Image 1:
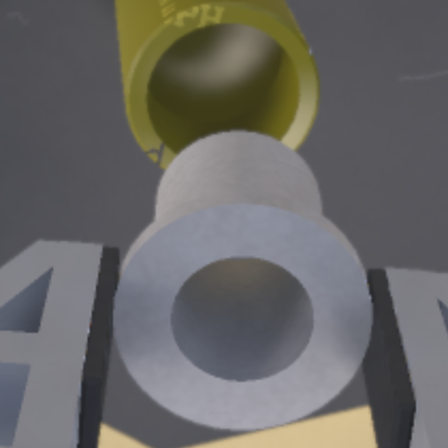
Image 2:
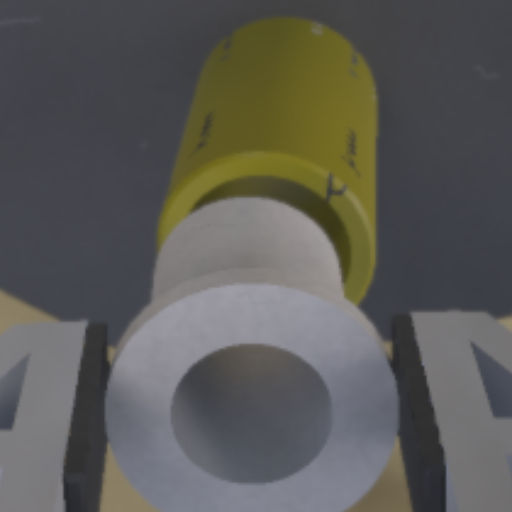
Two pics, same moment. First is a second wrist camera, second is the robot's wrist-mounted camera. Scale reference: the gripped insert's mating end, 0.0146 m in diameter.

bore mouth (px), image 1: x=223, y=96
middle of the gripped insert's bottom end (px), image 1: x=238, y=205
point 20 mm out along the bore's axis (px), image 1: x=252, y=191
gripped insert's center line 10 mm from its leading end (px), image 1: x=240, y=268
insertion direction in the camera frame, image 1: [-0.09, -0.24, 0.97]
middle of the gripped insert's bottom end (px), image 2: x=247, y=281
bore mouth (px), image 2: x=264, y=252
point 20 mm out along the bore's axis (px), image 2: x=244, y=397
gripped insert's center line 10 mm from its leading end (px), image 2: x=249, y=354
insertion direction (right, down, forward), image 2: [0.12, -0.31, 0.94]
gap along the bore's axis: 12.6 mm
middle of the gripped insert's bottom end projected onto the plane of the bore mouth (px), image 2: x=260, y=200
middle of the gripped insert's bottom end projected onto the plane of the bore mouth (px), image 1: x=222, y=145
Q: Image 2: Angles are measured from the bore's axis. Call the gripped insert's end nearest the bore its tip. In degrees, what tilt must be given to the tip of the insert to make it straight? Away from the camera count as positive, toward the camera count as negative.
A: -3°
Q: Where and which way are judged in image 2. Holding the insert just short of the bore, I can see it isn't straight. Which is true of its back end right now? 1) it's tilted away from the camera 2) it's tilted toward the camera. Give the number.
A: 2
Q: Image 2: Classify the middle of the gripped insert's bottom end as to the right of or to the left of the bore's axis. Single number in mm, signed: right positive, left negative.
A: -1.1
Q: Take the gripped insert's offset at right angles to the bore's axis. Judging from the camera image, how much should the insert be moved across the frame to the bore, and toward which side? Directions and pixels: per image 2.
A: 1.1 mm toward the right
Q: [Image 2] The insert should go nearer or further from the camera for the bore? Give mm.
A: Further, 5.0 mm.
